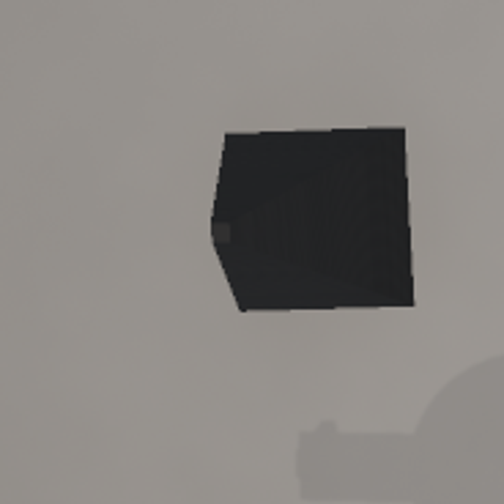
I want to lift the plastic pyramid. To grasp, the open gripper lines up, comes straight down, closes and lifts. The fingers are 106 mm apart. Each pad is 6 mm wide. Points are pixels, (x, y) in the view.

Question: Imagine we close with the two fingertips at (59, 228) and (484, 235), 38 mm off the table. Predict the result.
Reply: It's held firmly, and lifts cleanly.
